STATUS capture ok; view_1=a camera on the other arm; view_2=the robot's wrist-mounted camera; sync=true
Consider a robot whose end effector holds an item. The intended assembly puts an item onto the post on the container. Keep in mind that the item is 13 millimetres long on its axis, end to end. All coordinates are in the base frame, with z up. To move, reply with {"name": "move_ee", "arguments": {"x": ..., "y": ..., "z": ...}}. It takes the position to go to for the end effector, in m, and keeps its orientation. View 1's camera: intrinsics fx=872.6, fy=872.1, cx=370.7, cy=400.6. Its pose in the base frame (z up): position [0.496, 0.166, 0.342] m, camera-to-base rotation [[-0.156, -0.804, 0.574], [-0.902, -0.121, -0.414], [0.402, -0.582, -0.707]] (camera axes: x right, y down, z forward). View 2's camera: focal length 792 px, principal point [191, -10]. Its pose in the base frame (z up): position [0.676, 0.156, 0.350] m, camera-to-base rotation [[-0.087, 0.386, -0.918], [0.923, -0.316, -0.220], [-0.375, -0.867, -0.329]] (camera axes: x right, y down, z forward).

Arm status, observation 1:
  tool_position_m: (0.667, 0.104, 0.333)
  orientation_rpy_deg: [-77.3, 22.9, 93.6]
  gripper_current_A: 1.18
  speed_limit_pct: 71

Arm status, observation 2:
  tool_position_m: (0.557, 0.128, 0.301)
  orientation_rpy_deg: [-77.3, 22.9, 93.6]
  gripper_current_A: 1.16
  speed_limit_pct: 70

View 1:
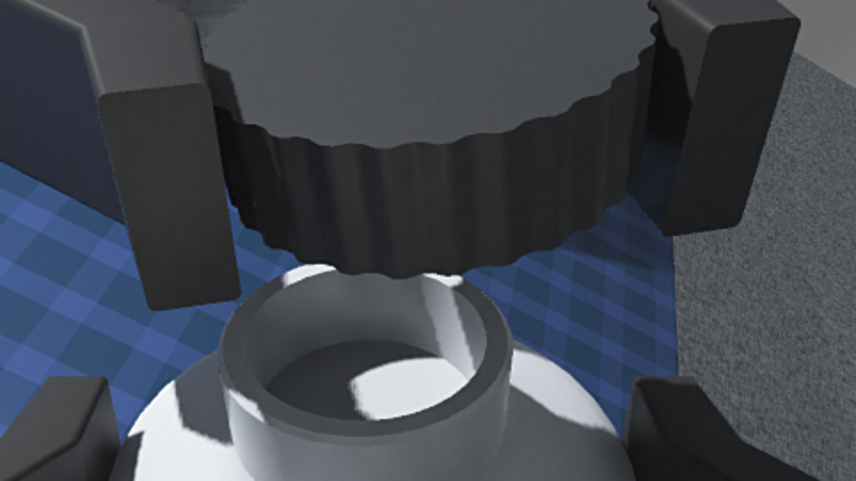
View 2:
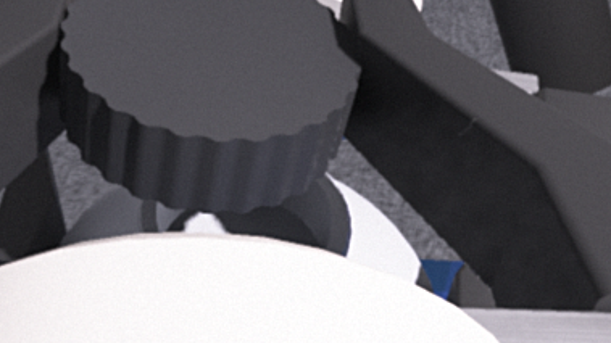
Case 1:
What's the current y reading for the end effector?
0.128
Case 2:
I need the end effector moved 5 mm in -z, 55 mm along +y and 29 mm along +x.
{"name": "move_ee", "arguments": {"x": 0.586, "y": 0.183, "z": 0.296}}
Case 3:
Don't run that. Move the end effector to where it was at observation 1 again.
{"name": "move_ee", "arguments": {"x": 0.667, "y": 0.104, "z": 0.333}}
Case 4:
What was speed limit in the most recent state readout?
70%
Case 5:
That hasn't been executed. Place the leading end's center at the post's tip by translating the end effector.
{"name": "move_ee", "arguments": {"x": 0.552, "y": 0.126, "z": 0.276}}
